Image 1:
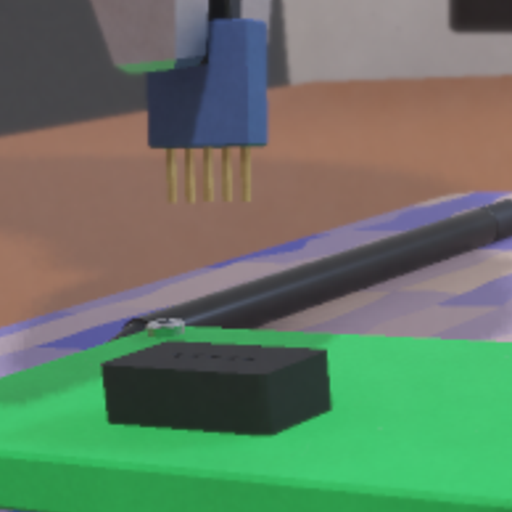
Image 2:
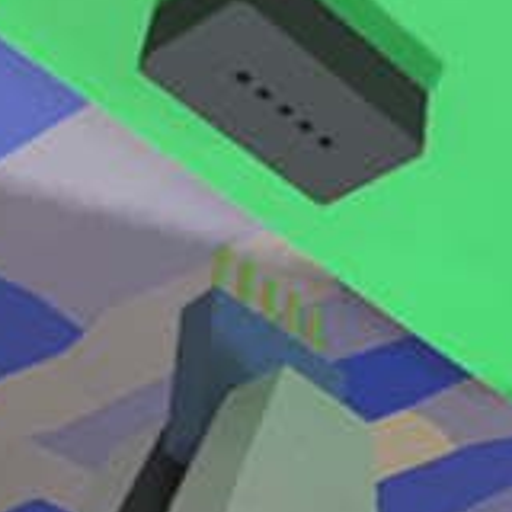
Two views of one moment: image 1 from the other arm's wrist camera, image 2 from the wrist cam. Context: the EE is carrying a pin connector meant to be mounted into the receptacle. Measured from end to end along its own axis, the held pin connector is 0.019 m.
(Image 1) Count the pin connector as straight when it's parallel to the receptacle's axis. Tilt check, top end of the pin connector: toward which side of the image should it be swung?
Left
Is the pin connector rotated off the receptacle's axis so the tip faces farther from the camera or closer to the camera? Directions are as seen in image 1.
closer
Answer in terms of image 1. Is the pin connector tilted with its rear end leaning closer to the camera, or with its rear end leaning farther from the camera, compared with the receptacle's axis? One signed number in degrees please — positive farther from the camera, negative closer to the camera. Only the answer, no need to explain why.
7
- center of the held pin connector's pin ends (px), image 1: (208, 202)
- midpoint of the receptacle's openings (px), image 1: (213, 356)
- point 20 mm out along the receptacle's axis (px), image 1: (195, 178)
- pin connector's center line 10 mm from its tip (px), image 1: (206, 109)
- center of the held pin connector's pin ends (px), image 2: (268, 279)
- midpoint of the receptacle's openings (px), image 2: (284, 110)
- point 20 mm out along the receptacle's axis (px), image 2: (249, 299)
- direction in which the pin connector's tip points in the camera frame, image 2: [-0.09, -0.63, 0.77]
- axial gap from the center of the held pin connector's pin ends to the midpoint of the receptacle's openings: 17 mm
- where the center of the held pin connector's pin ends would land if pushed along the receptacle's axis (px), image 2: (296, 118)
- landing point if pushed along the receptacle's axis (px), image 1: (224, 357)
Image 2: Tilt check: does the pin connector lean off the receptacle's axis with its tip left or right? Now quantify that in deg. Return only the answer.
5 degrees left
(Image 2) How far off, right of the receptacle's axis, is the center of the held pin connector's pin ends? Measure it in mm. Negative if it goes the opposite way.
1
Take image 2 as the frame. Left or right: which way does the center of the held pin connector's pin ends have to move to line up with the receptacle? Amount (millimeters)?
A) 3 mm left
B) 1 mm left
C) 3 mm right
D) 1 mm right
B
